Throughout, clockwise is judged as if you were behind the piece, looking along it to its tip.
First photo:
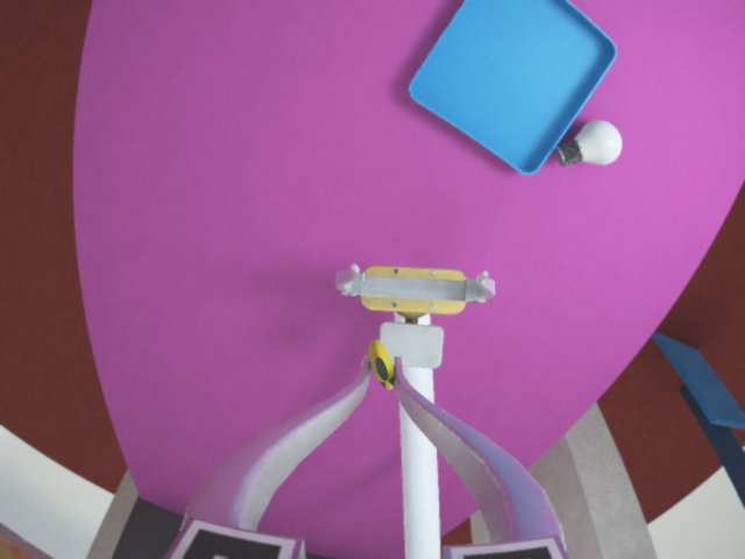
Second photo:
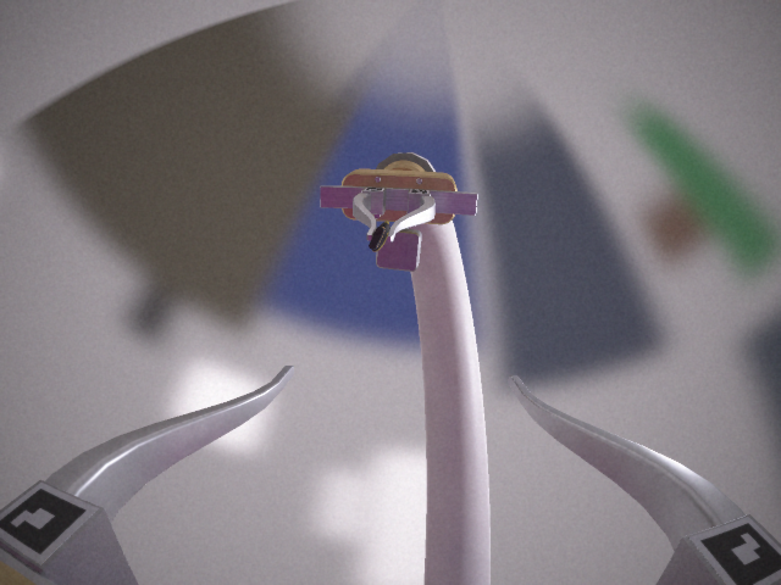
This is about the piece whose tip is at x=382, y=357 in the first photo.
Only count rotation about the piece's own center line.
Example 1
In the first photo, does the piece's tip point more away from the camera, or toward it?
away

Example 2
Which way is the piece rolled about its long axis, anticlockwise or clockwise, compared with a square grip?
anticlockwise
